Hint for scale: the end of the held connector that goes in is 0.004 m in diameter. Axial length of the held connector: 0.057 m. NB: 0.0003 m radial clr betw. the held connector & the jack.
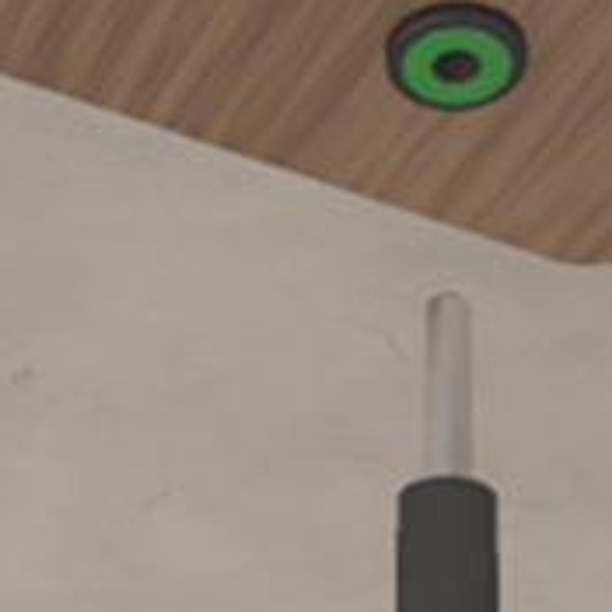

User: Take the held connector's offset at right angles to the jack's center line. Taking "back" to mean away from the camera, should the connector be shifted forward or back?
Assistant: forward

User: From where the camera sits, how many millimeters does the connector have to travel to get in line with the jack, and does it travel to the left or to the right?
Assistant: 1.9 mm, to the right

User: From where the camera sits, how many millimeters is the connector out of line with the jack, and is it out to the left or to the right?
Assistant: 1.9 mm, to the left

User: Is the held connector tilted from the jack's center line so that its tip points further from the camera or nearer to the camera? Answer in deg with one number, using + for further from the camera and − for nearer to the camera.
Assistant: -1.6

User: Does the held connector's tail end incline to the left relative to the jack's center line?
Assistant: Yes

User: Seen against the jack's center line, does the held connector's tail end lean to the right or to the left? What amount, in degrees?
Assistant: Left, 2.4°
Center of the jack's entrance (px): [456, 66]
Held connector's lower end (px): [447, 302]
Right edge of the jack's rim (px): [482, 65]
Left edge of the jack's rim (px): [430, 68]
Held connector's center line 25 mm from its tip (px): [447, 584]
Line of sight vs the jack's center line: 46.8°
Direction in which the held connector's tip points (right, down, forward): [0.00, -0.83, 0.56]
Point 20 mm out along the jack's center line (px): [467, 244]
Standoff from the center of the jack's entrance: 24.6 mm
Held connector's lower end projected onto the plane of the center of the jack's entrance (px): [436, 79]
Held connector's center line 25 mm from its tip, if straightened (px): [461, 579]
